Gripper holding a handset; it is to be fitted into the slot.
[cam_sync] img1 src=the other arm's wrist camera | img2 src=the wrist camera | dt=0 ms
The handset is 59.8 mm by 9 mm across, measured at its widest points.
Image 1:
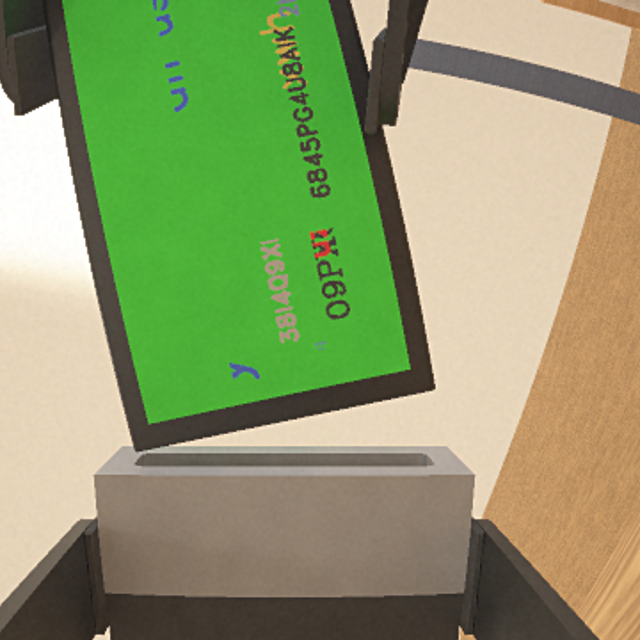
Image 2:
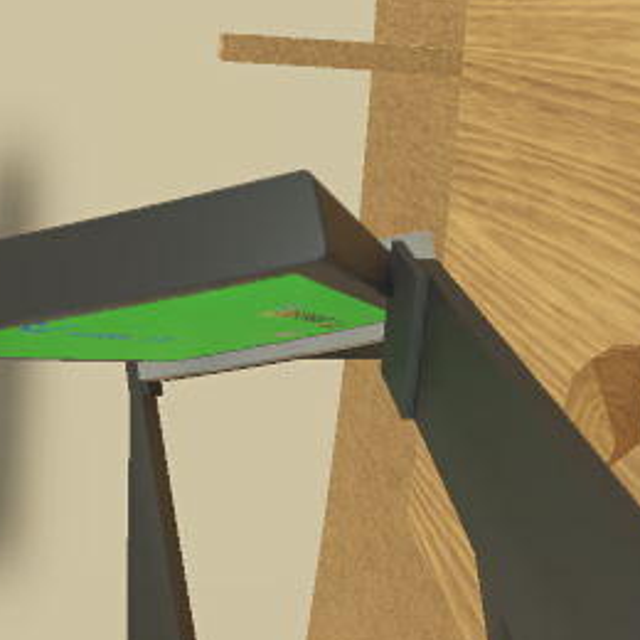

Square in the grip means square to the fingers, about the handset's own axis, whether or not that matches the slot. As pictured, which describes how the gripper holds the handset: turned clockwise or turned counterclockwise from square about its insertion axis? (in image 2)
It's held turned counterclockwise from square.
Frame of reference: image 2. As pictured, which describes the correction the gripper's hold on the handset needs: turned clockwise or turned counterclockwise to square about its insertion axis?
It needs to be turned clockwise.
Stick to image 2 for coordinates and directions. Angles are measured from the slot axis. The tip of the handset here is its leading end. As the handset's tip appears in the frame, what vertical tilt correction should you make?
Tip tilted down
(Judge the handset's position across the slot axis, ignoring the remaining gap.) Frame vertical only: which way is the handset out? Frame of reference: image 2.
Toward the bottom
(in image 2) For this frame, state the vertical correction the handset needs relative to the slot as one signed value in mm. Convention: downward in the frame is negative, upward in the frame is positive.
+4 mm
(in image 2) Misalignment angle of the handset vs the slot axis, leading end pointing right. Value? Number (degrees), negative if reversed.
12
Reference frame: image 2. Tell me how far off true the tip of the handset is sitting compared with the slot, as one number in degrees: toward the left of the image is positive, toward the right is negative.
-12°
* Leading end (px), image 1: (283, 417)
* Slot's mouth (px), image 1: (284, 460)
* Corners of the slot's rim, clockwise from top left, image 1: (142, 453), (425, 453), (436, 466), (132, 466)
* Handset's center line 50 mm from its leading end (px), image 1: (229, 166)
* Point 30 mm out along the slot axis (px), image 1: (284, 312)
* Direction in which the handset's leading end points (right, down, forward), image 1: [0.21, 0.96, 0.20]
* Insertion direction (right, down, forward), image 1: [0.00, 0.98, 0.21]
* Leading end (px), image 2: (288, 321)
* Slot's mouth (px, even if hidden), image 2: (286, 306)
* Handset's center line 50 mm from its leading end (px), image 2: (223, 309)
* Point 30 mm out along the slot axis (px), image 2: (283, 292)
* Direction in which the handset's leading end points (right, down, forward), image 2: [0.32, 0.25, 0.92]
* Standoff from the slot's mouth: 10 mm
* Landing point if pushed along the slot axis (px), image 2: (288, 324)
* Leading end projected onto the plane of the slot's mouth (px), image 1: (283, 465)
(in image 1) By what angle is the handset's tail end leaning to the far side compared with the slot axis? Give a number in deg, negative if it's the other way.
0
